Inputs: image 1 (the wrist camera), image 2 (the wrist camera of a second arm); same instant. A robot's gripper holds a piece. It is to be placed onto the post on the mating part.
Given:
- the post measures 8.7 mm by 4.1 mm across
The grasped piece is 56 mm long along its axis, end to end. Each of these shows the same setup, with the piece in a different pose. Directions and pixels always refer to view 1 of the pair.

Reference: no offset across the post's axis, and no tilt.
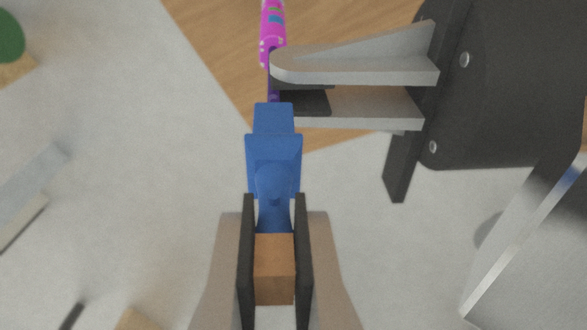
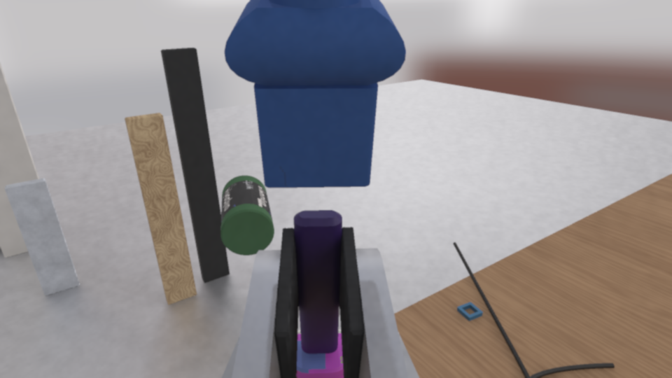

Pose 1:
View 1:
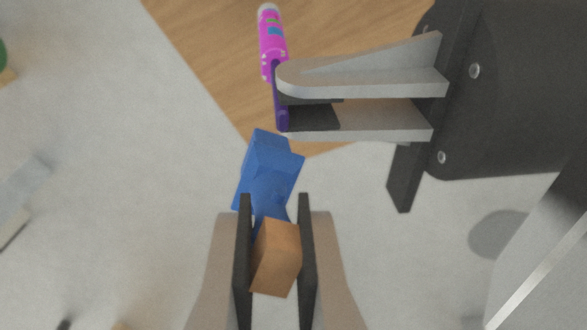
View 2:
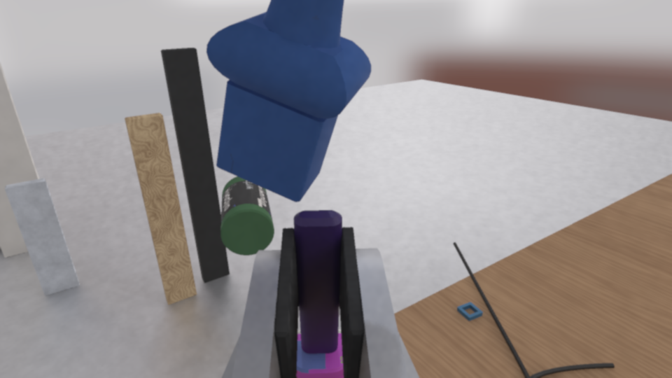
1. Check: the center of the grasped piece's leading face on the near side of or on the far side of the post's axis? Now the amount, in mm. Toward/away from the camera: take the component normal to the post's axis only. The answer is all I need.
Far side, 8.0 mm

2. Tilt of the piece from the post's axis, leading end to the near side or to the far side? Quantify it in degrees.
Far side, 15 deg

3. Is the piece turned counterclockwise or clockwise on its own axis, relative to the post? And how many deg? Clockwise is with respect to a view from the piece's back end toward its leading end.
Clockwise, 21 deg
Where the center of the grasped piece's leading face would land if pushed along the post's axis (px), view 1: [263, 144]

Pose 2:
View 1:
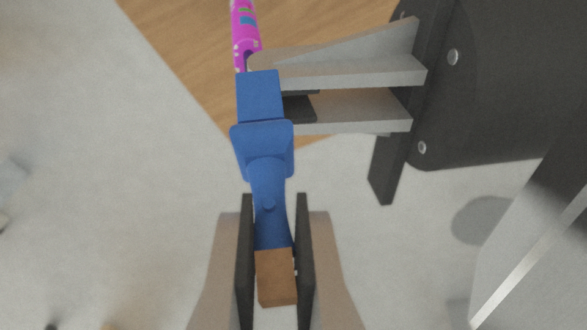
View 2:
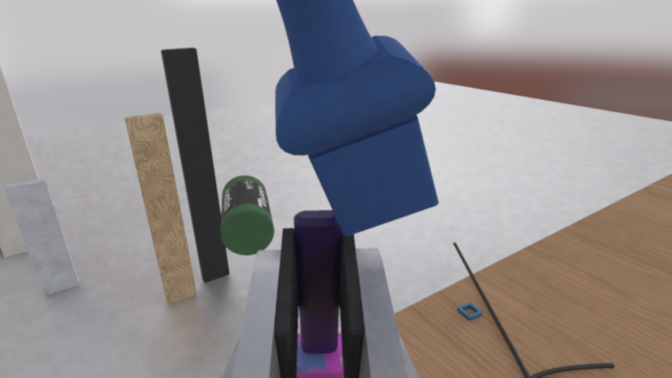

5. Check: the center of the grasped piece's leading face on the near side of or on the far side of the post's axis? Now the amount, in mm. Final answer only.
Near side, 11.0 mm

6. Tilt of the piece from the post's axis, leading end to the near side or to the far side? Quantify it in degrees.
Near side, 20 deg

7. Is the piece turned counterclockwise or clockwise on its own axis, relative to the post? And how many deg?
Counterclockwise, 5 deg
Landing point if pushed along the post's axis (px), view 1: [258, 84]
